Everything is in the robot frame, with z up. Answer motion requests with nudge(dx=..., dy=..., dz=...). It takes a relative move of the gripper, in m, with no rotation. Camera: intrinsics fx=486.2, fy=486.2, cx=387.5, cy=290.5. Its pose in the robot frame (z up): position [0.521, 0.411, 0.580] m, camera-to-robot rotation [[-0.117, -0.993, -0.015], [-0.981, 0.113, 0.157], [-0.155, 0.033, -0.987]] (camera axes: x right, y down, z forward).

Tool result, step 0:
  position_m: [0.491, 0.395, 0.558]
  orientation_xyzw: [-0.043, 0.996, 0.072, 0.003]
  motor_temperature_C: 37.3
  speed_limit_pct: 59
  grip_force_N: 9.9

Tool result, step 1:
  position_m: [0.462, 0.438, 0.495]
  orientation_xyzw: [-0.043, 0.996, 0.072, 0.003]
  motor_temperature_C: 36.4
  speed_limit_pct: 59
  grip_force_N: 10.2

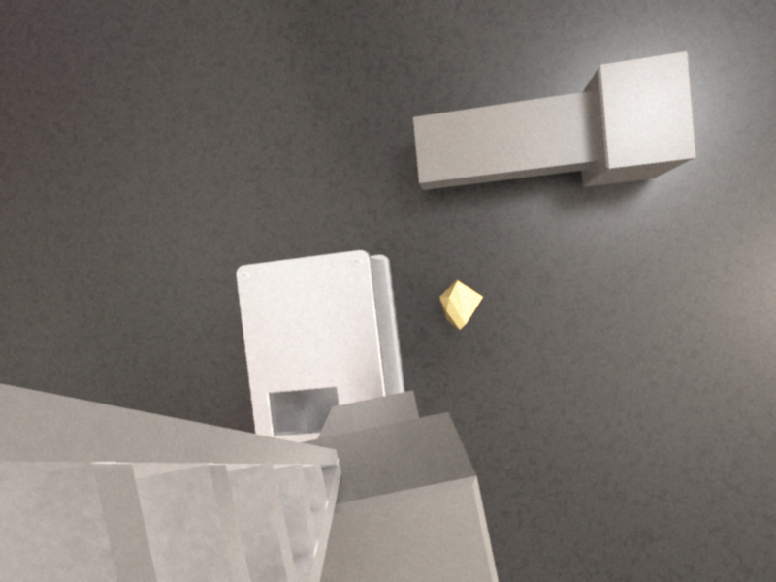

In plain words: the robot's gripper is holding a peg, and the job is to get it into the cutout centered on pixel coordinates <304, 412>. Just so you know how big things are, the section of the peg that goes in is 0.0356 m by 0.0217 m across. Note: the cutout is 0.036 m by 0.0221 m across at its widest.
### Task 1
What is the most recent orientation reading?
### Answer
[-0.043, 0.996, 0.072, 0.003]
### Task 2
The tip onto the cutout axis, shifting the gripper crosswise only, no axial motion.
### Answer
nudge(dx=0.000, dy=0.043, dz=0.000)
